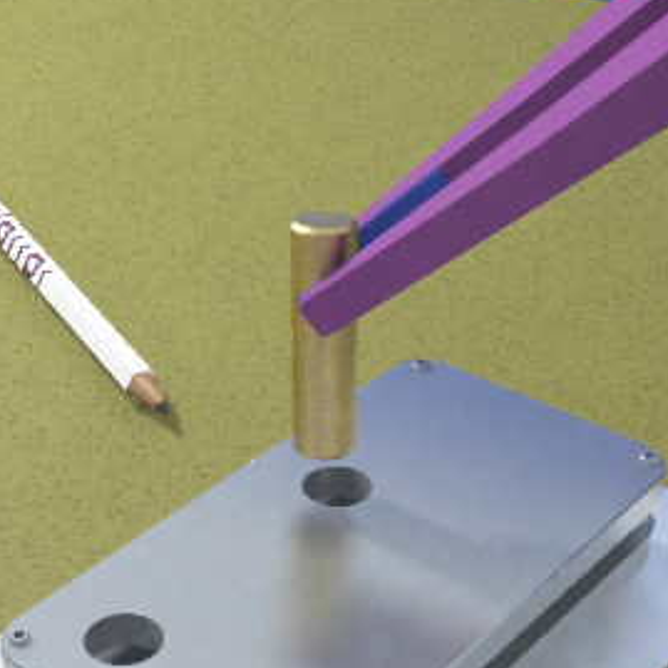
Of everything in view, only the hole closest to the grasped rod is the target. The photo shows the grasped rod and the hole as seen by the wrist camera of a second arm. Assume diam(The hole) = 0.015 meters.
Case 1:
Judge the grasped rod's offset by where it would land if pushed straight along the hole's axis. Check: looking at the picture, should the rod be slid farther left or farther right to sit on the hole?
Farther right
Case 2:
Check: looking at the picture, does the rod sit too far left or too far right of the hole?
Too far left
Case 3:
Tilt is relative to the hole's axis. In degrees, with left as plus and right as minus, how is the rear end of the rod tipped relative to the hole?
+2°
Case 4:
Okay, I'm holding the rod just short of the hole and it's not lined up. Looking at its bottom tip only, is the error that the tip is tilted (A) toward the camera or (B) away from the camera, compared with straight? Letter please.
A
